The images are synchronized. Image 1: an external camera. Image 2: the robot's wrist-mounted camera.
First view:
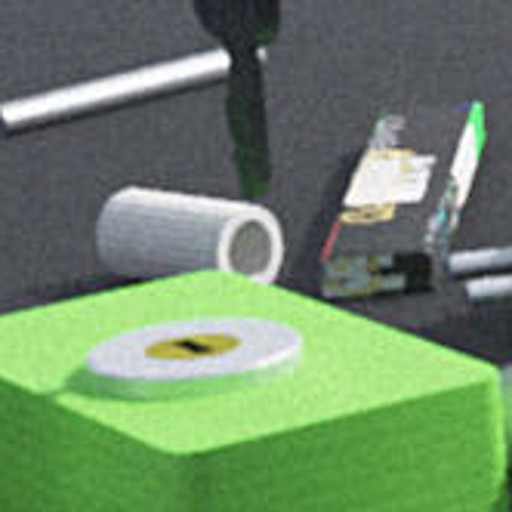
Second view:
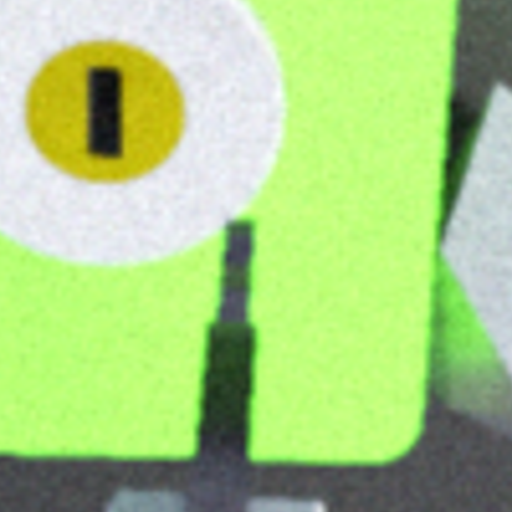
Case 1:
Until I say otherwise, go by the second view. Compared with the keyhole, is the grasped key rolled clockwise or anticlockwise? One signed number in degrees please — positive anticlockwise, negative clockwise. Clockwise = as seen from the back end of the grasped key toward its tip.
-2
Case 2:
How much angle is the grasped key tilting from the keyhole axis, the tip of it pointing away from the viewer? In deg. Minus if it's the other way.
-4
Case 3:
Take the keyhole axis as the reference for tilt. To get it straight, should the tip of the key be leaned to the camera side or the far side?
Lean it 4° to the far side.
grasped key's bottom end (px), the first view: (252, 195)
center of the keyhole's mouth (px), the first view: (192, 347)
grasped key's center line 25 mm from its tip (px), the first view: (236, 23)
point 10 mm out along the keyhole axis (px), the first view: (185, 278)
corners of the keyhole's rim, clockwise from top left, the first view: (169, 343), (188, 339), (216, 350), (197, 355)
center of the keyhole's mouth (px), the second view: (105, 112)
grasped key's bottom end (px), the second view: (239, 231)
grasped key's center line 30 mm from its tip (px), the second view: (220, 478)
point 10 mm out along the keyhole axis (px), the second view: (96, 167)
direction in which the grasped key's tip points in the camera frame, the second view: [-0.03, -0.43, 0.90]
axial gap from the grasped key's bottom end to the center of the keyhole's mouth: 19.6 mm
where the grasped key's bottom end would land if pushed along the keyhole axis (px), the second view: (244, 118)
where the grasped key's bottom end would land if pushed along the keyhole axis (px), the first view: (267, 329)
